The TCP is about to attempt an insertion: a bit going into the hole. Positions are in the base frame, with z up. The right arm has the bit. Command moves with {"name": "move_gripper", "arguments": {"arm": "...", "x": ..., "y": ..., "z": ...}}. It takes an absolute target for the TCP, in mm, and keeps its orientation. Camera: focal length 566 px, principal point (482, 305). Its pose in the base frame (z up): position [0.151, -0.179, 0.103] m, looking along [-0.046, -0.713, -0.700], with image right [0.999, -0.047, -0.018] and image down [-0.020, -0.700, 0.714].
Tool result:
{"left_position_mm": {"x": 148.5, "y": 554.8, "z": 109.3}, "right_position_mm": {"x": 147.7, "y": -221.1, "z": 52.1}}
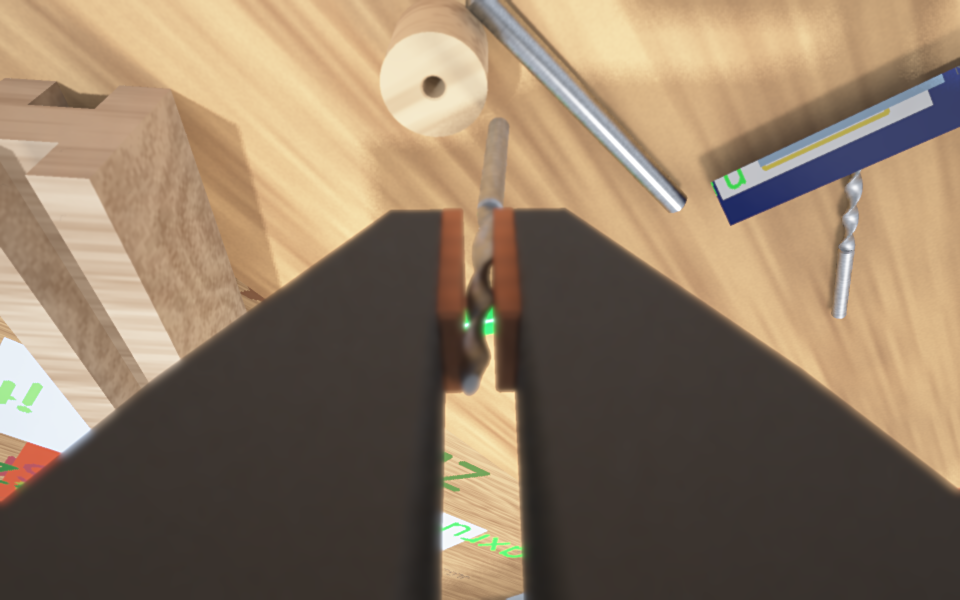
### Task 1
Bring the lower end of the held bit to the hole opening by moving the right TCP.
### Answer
{"name": "move_gripper", "arguments": {"arm": "right", "x": 137.5, "y": -216.0, "z": 48.6}}
